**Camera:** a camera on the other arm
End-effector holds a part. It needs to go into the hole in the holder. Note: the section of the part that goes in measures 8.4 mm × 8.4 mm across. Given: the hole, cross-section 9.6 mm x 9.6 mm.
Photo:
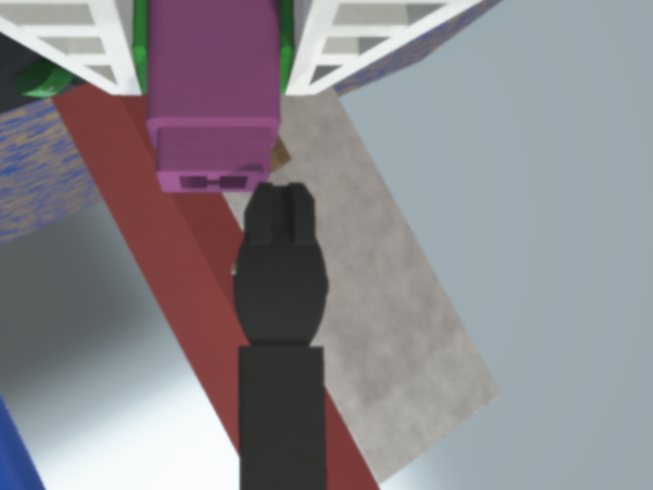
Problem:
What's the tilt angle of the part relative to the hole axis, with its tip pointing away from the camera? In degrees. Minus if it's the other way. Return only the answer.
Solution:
2

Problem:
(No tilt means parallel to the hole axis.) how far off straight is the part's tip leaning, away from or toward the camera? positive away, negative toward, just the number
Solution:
+2°

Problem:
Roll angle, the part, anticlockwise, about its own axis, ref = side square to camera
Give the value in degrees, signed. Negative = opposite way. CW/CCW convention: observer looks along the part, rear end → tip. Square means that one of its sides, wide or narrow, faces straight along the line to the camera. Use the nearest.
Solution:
-8

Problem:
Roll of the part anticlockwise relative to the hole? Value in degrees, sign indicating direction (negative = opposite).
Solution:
-4

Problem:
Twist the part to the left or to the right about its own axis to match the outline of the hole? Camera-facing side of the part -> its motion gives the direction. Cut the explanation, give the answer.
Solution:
left

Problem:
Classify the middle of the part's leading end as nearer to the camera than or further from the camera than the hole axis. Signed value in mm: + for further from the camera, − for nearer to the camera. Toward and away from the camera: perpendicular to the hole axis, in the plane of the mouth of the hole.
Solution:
-7.3

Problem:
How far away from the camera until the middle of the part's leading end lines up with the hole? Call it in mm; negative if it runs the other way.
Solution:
7.3
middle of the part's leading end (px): (277, 187)
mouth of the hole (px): (213, 182)
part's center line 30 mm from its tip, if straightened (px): (280, 417)
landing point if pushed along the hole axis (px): (277, 171)
